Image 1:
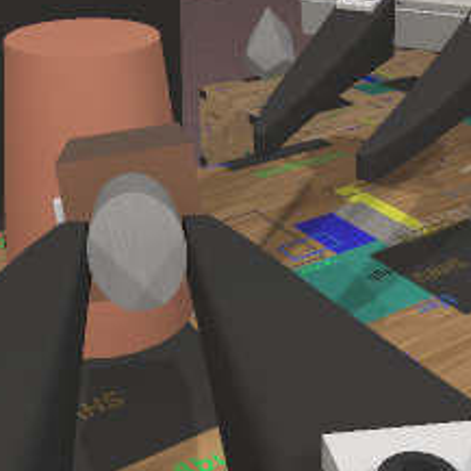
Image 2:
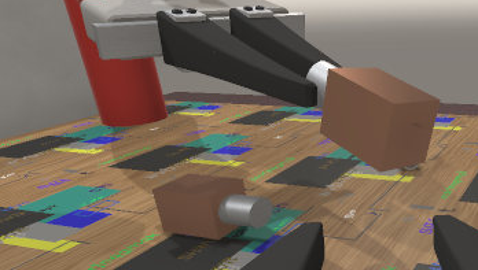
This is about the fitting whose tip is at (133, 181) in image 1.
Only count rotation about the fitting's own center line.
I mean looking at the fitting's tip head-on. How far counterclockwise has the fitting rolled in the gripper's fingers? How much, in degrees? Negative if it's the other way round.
-6
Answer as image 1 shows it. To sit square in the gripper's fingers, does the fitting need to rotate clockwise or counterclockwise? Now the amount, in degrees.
clockwise, 6°
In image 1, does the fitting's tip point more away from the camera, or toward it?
away
